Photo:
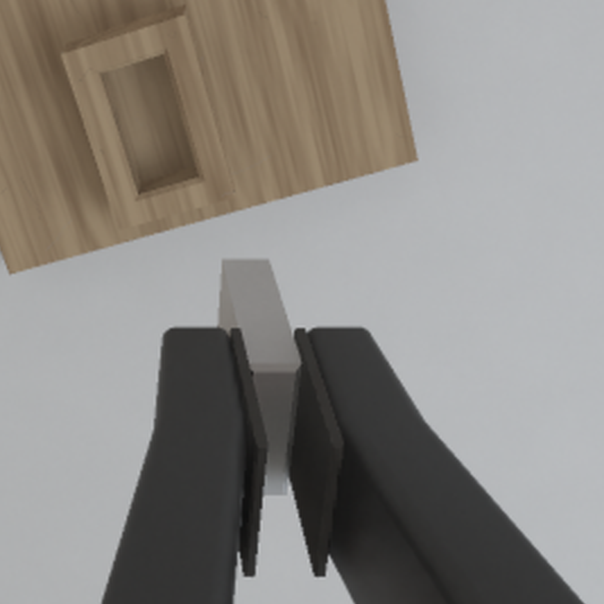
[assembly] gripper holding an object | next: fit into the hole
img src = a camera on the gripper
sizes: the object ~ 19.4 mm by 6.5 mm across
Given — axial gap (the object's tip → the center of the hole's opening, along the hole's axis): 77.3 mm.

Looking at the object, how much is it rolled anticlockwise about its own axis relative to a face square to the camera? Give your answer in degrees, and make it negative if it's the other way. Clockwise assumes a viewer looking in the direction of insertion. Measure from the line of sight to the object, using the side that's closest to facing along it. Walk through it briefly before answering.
Across its leading end, its midline runs from [222, 317] to [257, 317]
Square to the camera, that would run from [223, 322] to [257, 313]
So it's rolled about 16° clockwise
So: -16
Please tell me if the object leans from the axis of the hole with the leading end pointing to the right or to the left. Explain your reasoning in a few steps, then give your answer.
Leading end at [240, 317]
20 mm back along its center line: [257, 391]
If it were straight, that would be at [245, 381]
The difference has a component of 12.7 px to the right
At about 7.85 px/mm, that's 12.7 / 7.85 = 1.6 mm
Its rear end leans asin(1.6 / 20) = 5° that way, so its leading end points to the left
So: left
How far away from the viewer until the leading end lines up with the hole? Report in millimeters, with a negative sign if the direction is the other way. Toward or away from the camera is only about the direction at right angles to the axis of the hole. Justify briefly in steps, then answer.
Leading end at [240, 317], hole at [150, 127]
Gap along the axis ≈ 77.3 mm
Pushed straight in, it lands at [226, 163]
Its miss has a component of 35.8 px away from the viewer
Scale that way ≈ 4.85 px/mm
Offset = 35.8 / 4.85 = 7.4 mm
So: -7.4
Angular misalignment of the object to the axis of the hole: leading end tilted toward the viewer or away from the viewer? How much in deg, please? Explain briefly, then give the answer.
Leading end at [240, 317]
20 mm back along its center line: [257, 391]
If it were straight, that would be at [245, 381]
The difference has a component of 10.4 px away from the viewer
At about 6.92 px/mm, that's 10.4 / 6.92 = 1.5 mm
Its rear end leans asin(1.5 / 20) = 4° that way, so its leading end points toward the viewer
So: toward, 4°
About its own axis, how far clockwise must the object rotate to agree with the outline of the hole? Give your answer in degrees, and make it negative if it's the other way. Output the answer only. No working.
-18
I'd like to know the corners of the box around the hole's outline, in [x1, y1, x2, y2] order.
[99, 54, 199, 196]
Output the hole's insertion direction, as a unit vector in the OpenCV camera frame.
[0.08, -0.46, 0.89]
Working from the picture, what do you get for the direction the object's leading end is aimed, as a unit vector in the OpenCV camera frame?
[0.00, -0.52, 0.85]
